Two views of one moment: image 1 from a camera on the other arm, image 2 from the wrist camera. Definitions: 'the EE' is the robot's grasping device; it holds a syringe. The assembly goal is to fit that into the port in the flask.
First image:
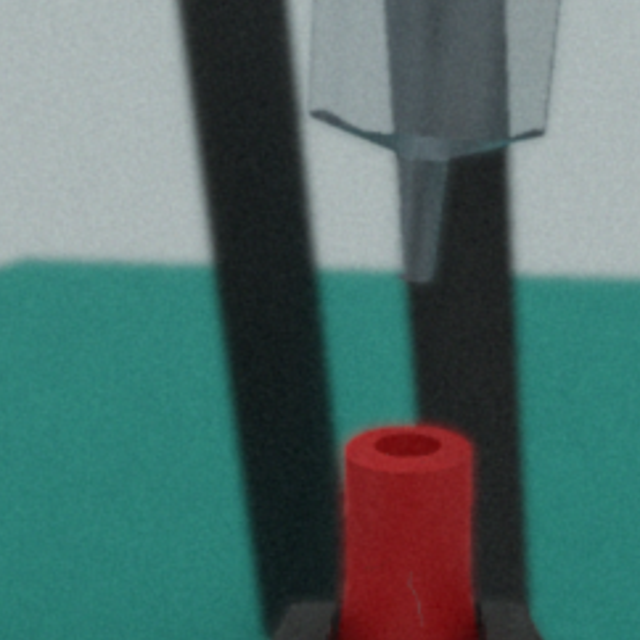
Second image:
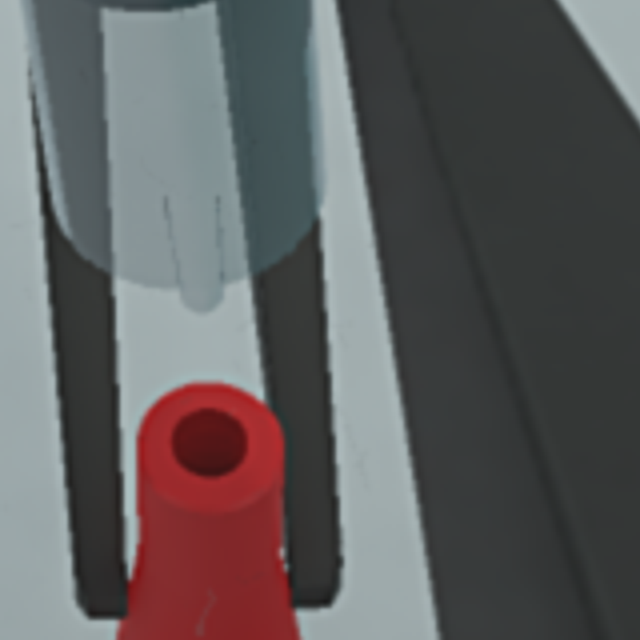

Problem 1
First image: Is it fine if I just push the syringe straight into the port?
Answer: No. Swing the syringe's rear end 4.6 degrees left, pivoting on its tip. Shift the syringe 1.0 mm away from the camera. Then guide it straight in.
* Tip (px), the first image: (413, 278)
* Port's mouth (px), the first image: (407, 445)
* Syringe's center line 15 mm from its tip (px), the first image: (427, 114)
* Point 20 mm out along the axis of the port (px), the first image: (407, 245)
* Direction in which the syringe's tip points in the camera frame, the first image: [-0.08, 0.94, 0.34]
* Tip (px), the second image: (202, 295)
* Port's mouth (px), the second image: (209, 442)
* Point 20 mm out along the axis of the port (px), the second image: (210, 281)
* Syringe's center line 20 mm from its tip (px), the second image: (182, 122)
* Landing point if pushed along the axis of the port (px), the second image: (202, 432)
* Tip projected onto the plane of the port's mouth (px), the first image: (413, 448)
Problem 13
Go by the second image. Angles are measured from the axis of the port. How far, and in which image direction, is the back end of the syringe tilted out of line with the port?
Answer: 4.5° to the left
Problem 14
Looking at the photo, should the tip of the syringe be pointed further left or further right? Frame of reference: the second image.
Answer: It should be pointed further left.
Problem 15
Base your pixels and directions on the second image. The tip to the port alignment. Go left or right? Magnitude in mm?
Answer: 0.6 mm right
